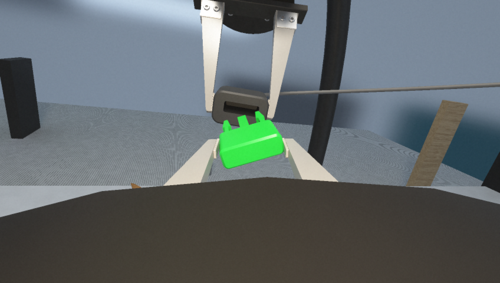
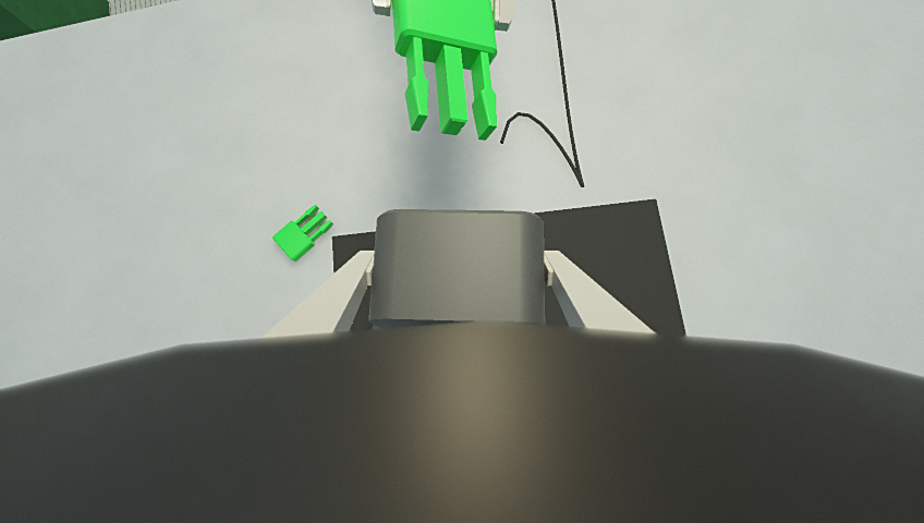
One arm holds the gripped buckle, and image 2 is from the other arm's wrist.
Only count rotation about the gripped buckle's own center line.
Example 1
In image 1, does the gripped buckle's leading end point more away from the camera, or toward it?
Away
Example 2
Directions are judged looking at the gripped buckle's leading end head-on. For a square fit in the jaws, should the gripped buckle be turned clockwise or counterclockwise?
Counterclockwise
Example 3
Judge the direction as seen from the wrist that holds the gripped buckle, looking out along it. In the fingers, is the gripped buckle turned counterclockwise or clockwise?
Counterclockwise
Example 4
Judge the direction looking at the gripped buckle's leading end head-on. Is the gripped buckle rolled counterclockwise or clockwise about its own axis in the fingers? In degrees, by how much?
14.1° clockwise
